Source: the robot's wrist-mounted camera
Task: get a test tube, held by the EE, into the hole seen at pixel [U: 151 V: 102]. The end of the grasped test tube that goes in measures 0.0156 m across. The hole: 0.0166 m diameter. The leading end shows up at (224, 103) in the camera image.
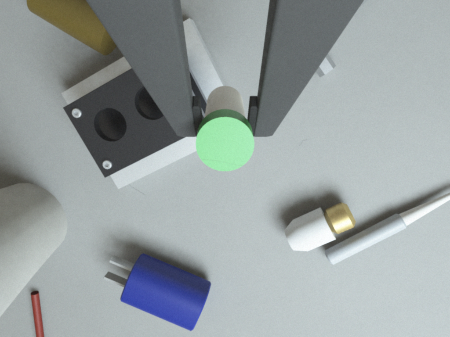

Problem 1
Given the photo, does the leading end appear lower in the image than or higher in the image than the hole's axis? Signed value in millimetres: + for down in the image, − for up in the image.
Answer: -1.2
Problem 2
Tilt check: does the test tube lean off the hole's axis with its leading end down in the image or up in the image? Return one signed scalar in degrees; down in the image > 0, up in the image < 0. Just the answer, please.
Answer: -10
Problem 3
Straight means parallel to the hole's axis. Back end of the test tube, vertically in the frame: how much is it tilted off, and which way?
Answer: 10°, down
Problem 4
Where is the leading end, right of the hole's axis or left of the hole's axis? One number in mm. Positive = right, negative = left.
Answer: 36.2
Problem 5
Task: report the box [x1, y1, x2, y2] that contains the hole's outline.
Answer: [134, 84, 168, 119]
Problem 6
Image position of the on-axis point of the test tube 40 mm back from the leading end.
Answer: (224, 135)
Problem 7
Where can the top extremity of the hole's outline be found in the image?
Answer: (150, 84)
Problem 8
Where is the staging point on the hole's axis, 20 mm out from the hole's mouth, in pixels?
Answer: (137, 107)
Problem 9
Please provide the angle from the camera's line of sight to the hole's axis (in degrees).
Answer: 19°
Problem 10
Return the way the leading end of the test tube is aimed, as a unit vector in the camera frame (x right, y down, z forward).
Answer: [0.00, -0.44, 0.90]
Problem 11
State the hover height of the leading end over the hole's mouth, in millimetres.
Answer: 10.1 mm
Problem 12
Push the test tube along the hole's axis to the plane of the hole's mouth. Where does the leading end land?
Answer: (227, 100)
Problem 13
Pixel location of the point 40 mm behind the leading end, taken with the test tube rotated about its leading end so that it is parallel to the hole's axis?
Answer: (210, 115)
